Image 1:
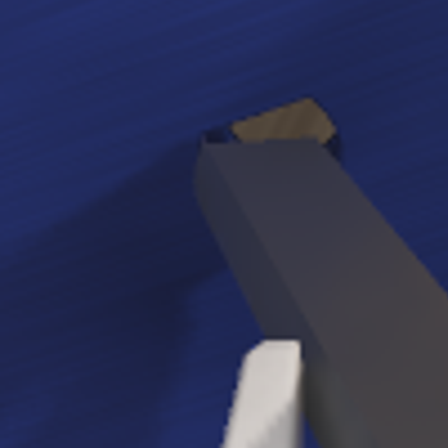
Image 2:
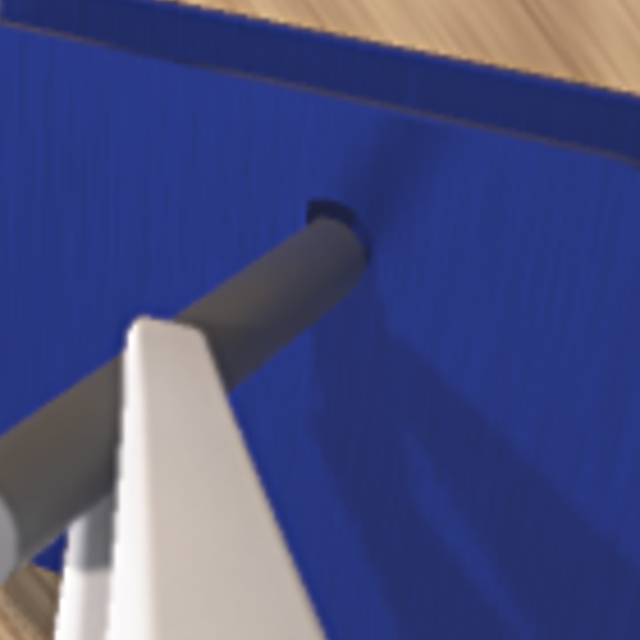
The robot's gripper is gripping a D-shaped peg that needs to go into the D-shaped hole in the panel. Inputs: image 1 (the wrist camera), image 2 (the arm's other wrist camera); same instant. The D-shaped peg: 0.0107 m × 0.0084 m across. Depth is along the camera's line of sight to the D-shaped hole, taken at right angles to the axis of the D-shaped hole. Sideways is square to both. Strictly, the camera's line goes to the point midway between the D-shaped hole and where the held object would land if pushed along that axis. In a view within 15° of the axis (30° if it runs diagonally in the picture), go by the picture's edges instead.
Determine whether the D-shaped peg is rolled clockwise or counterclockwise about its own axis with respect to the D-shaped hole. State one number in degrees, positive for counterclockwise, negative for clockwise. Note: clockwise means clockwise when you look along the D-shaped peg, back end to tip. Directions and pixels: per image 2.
-19

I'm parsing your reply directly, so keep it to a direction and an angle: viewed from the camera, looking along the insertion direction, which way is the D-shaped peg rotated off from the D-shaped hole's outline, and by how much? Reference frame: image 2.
clockwise 19°

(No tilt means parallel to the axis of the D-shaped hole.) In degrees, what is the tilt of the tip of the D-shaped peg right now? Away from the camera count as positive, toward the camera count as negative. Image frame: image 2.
+12°

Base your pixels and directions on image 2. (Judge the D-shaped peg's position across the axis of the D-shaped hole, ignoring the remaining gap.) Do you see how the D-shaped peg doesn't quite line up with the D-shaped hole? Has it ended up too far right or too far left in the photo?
It's ended up too far right.

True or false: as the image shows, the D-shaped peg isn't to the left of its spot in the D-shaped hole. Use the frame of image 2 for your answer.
True

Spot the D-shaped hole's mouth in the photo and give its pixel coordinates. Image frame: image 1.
[269, 154]

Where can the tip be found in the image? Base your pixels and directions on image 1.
[262, 178]

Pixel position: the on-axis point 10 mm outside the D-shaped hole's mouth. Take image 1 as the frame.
[260, 191]

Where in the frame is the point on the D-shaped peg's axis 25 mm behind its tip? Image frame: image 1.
[314, 259]

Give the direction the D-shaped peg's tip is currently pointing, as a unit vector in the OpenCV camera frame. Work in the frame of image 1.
[-0.16, -0.30, 0.94]

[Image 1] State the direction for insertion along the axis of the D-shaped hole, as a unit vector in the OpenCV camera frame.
[0.06, -0.37, 0.93]

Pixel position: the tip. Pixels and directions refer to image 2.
[322, 259]

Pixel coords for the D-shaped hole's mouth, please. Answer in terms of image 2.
[328, 241]

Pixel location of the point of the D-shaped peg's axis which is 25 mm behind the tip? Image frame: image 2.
[248, 315]

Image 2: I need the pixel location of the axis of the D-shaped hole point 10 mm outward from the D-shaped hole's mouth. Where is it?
[297, 277]

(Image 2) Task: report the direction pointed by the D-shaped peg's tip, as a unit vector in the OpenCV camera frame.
[0.48, -0.28, 0.83]

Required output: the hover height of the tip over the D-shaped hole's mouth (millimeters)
4

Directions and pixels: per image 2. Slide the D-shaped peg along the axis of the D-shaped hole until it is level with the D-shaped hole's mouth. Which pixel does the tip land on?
[333, 246]

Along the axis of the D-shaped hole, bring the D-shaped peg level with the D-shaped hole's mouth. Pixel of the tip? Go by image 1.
[265, 165]

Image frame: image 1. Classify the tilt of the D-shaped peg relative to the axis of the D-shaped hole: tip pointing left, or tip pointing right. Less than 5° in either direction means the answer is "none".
Left

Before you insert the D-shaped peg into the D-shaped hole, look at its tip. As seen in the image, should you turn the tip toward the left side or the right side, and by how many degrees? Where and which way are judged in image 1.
The right side, 11 degrees
